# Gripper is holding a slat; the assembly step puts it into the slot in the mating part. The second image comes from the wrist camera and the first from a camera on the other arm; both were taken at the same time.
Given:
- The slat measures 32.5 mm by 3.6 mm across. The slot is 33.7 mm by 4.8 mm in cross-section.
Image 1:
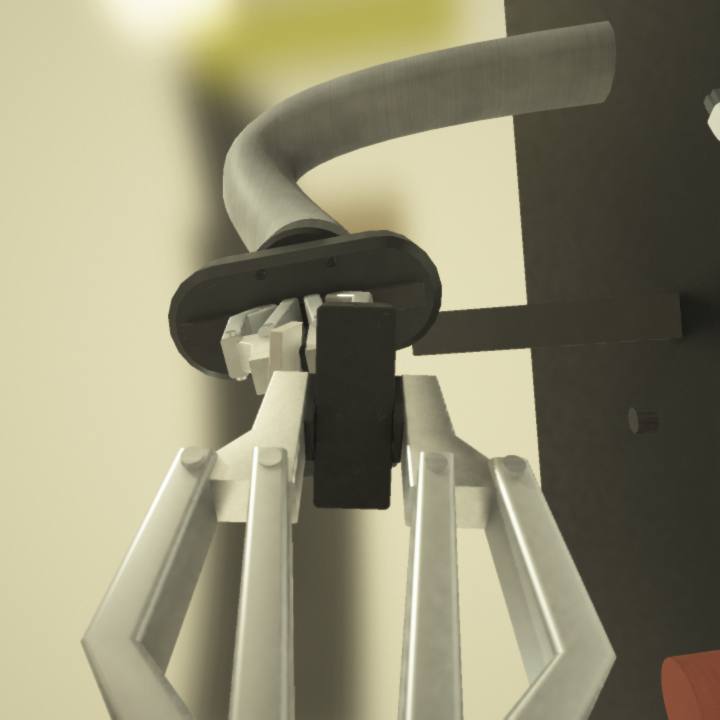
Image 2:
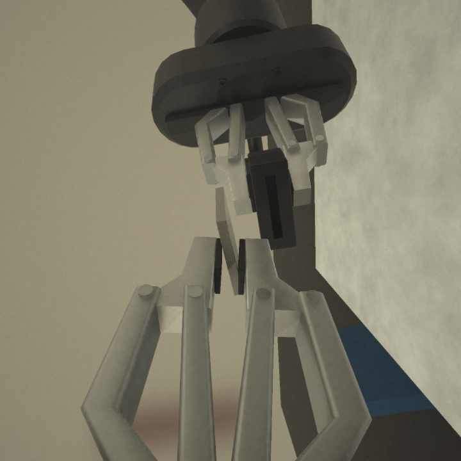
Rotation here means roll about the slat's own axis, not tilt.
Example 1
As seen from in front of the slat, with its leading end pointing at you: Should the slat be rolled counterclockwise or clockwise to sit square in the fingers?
Counterclockwise
